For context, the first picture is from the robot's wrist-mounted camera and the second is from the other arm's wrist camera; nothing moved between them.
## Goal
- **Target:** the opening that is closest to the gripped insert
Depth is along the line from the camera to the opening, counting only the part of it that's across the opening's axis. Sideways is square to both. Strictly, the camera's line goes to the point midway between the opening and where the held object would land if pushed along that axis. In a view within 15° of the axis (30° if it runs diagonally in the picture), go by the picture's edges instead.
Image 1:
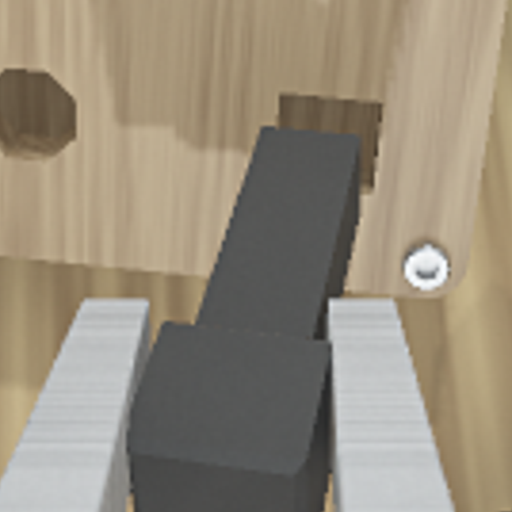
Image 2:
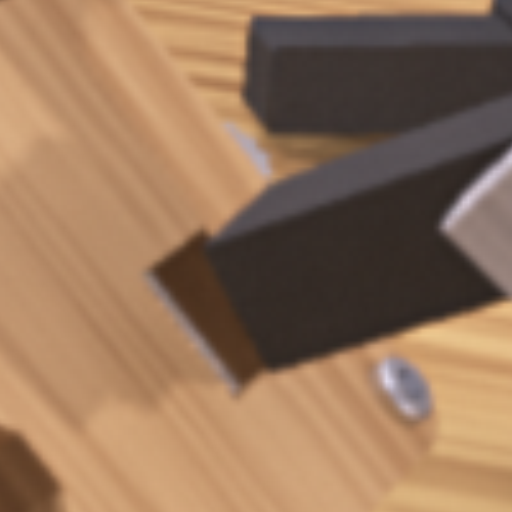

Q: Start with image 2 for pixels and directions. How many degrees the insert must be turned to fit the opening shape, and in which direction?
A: 4.7° clockwise
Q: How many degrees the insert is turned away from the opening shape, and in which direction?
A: 4.7° counterclockwise
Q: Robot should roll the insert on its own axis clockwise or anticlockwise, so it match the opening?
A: clockwise
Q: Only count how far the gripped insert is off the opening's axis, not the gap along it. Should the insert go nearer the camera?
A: No
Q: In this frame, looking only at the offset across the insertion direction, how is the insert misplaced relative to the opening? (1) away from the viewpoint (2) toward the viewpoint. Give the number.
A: 2
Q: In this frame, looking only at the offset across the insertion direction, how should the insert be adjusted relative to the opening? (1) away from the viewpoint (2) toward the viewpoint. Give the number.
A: 1
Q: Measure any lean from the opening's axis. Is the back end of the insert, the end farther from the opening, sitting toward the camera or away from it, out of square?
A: Toward the camera
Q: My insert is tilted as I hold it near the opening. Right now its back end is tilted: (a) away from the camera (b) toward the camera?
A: b
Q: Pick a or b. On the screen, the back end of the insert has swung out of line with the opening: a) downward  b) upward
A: a
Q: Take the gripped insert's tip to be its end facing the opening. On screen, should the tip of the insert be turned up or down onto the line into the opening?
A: down
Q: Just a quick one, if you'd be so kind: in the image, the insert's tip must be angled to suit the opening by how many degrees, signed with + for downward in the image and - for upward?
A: +14.9°
